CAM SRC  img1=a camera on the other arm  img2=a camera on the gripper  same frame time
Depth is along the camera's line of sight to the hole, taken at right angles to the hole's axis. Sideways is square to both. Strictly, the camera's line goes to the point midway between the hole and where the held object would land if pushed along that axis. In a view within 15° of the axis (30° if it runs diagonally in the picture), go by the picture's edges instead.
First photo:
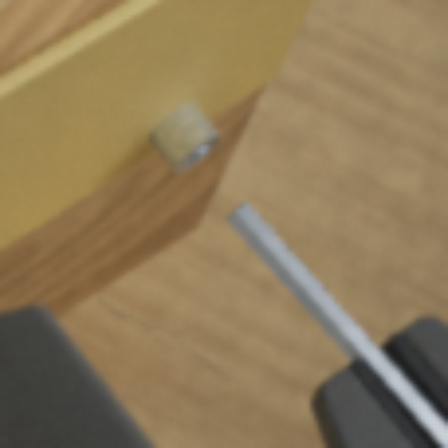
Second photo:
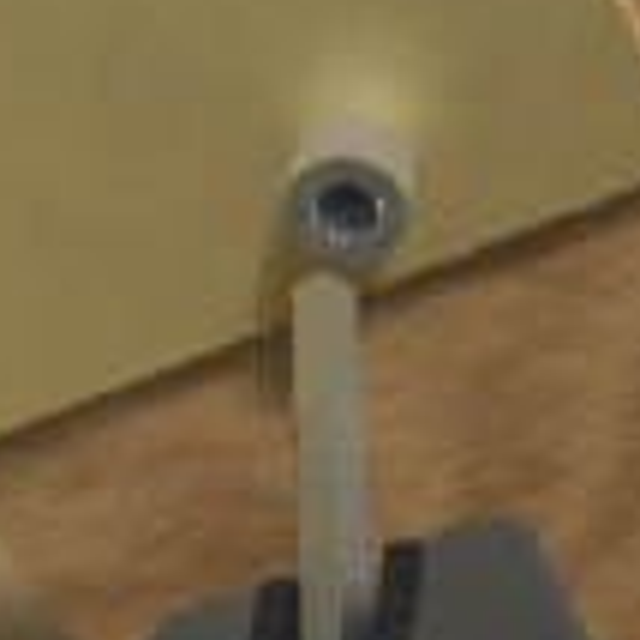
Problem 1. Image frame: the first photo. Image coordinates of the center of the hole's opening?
[197, 154]
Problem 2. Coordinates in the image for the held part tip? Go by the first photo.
[236, 210]
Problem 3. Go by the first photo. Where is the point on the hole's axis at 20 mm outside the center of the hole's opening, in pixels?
[278, 258]
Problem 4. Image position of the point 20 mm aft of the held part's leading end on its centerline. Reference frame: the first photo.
[326, 311]
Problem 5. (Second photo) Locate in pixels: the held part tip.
[323, 297]
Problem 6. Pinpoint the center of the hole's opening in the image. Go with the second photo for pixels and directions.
[346, 212]
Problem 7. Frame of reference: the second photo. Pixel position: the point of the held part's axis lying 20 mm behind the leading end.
[330, 490]
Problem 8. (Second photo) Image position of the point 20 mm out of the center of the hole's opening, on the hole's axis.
[317, 378]
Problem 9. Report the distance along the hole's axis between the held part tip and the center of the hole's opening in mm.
10.4 mm
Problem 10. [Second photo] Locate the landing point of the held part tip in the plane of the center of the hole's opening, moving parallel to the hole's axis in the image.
[337, 215]
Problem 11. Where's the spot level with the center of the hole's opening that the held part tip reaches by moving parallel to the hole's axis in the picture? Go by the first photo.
[194, 156]
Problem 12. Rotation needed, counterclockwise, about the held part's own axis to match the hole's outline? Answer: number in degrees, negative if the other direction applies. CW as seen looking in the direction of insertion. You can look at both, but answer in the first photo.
3
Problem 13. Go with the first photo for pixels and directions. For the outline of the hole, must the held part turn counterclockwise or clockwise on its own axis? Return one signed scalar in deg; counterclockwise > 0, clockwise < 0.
3
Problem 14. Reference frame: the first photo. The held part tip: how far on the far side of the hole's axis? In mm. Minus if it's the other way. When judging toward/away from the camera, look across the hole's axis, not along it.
-0.3
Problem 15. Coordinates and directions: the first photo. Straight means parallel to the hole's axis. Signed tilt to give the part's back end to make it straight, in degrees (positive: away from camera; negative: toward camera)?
-6°
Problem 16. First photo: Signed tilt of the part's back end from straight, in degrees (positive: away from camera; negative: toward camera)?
+6°
